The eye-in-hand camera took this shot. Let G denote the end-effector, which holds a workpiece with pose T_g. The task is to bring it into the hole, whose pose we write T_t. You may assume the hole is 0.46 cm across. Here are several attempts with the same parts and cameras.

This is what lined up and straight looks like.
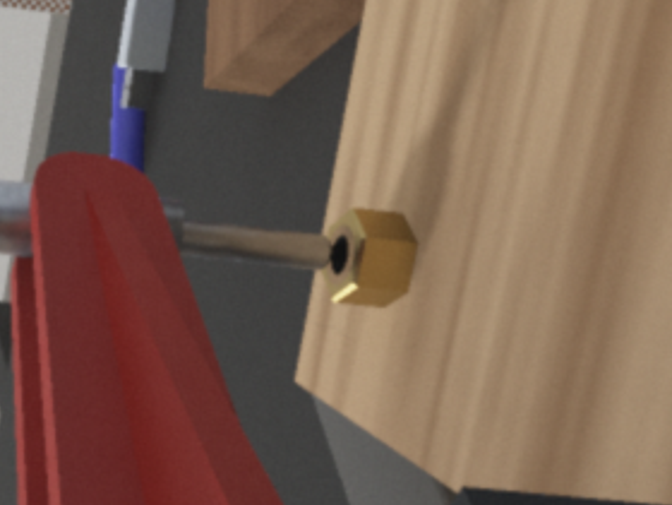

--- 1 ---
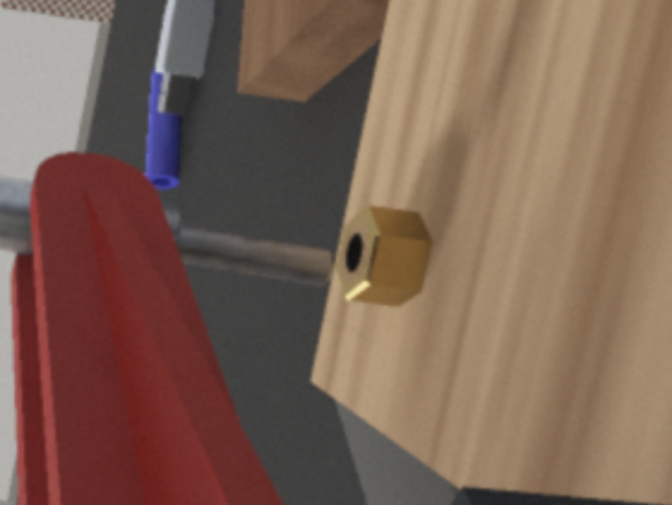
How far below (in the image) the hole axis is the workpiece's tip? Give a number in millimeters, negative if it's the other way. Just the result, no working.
2.2
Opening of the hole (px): (354, 252)
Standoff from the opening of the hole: 3.6 mm

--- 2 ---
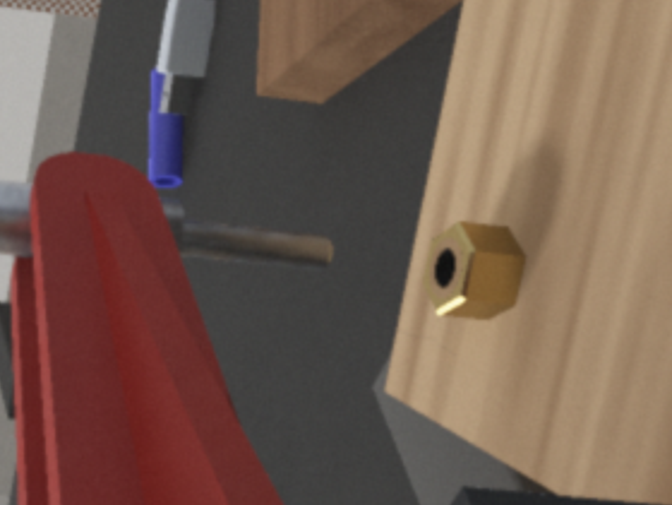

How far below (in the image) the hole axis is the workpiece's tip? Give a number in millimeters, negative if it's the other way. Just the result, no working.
-0.1
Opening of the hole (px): (445, 268)
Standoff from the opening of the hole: 14.2 mm
